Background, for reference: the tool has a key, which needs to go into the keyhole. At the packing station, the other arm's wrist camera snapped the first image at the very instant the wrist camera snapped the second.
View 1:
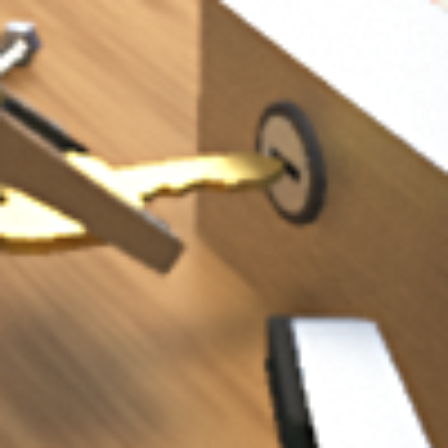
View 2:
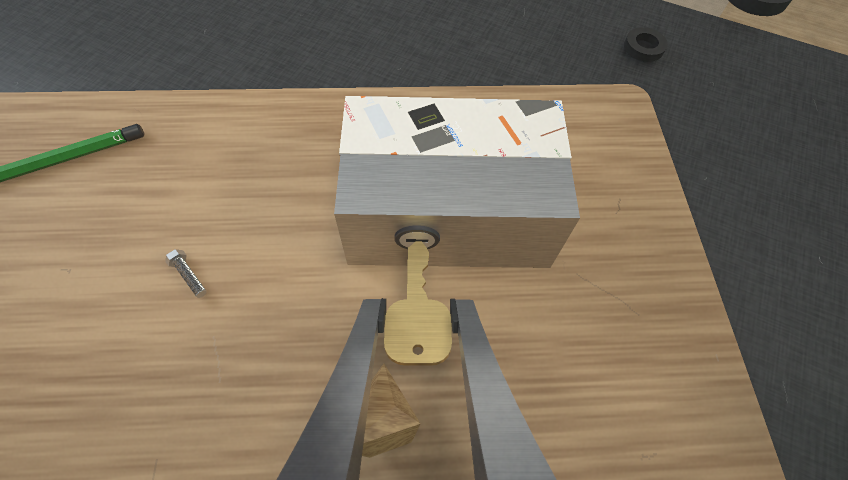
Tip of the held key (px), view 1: [280, 167]
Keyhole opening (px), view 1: [284, 164]
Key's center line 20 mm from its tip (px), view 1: [161, 185]
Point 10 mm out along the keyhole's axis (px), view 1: [225, 176]
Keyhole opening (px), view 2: [417, 240]
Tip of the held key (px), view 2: [418, 242]
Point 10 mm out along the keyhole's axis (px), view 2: [416, 262]
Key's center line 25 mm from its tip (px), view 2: [418, 297]
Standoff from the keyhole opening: 1.1 mm
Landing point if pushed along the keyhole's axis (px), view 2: [418, 240]
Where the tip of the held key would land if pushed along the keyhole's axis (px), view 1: [286, 166]

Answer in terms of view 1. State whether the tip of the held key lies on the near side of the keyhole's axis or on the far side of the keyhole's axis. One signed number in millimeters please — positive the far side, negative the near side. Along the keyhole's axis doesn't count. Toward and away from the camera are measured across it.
-0.5

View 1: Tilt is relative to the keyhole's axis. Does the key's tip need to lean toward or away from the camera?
It needs to lean toward the camera.

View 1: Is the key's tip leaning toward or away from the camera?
It's leaning away from the camera.

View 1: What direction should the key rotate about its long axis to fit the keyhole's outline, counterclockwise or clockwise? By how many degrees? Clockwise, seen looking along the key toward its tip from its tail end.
0.7° clockwise

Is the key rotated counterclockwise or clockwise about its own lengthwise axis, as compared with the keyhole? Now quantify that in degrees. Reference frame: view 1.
0.7° counterclockwise

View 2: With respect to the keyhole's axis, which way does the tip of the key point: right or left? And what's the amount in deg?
0.2° left
